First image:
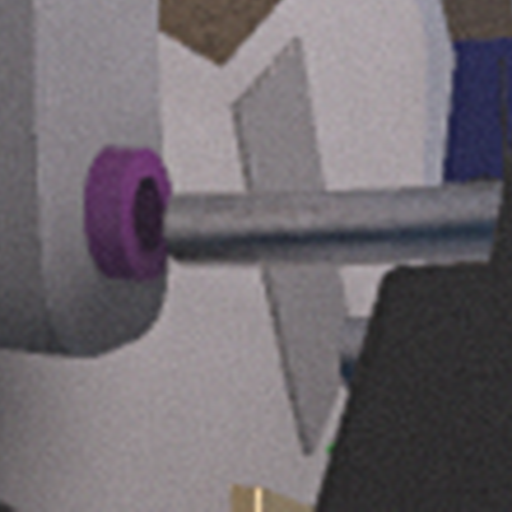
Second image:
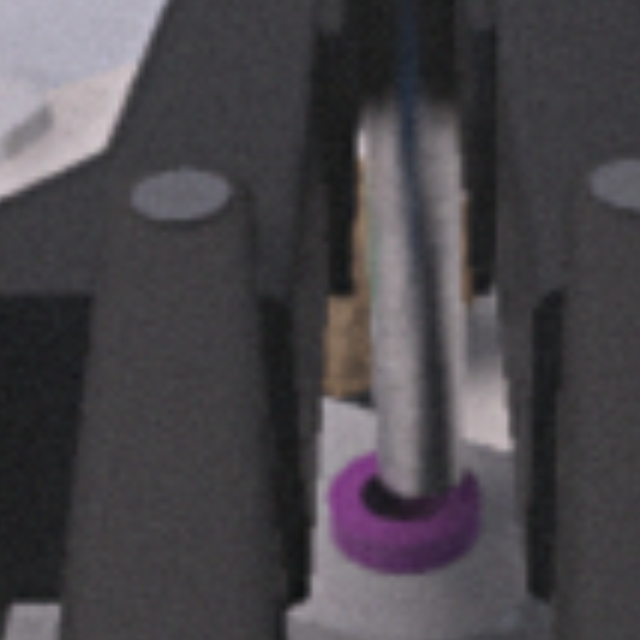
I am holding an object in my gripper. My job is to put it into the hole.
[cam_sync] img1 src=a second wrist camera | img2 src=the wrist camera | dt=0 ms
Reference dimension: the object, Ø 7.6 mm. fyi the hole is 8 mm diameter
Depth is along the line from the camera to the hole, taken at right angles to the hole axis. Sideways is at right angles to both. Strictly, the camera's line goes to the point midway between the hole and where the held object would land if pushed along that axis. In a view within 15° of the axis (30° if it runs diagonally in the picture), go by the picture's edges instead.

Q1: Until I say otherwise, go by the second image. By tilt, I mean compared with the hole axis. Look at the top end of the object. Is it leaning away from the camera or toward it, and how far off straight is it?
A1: Away from the camera, 2 degrees
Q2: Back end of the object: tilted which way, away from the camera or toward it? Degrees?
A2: Away from the camera, 2°
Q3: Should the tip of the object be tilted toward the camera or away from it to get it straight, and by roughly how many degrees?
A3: Away from the camera, 2°
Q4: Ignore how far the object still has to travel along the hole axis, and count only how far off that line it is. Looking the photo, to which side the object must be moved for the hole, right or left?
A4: Left
